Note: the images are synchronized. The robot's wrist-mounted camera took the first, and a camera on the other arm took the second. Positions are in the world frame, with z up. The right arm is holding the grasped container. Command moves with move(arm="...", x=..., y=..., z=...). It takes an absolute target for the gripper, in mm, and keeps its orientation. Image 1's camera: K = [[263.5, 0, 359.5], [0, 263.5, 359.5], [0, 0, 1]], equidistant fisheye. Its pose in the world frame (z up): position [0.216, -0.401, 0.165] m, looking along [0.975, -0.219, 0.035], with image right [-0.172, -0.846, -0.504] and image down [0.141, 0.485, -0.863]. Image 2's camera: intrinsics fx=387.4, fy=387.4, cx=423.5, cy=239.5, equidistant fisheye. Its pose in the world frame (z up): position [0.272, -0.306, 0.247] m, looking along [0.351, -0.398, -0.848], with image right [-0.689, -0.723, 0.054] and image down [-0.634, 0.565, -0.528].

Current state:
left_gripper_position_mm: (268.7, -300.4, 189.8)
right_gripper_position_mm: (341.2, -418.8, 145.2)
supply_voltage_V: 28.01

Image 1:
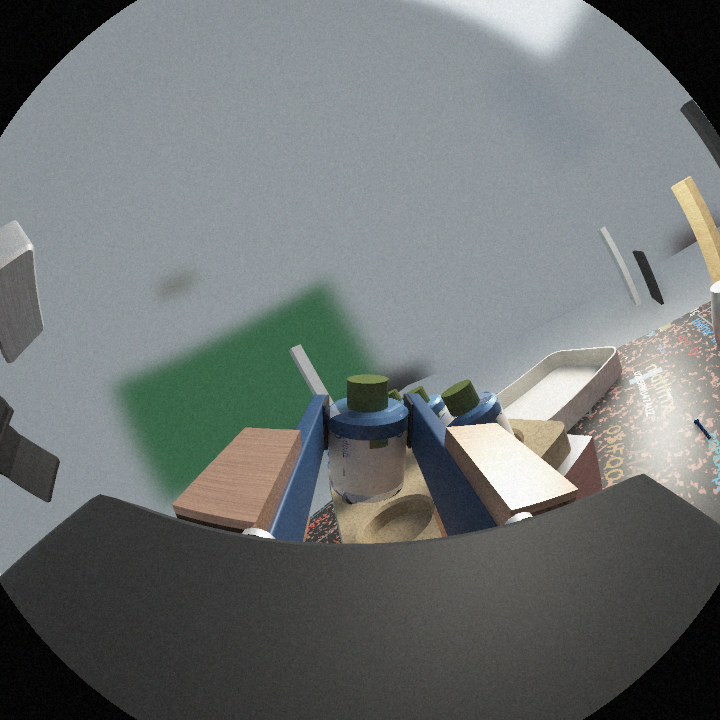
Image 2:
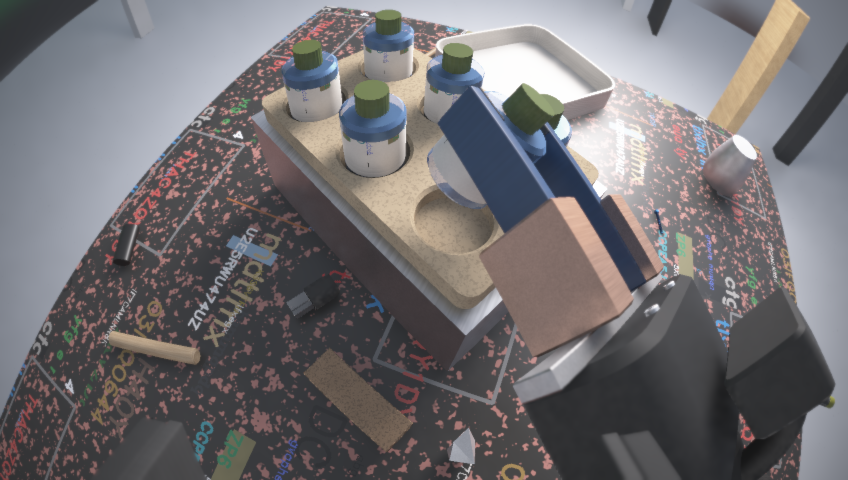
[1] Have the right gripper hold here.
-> move(arm="right", x=341.2, y=-418.8, z=145.2)
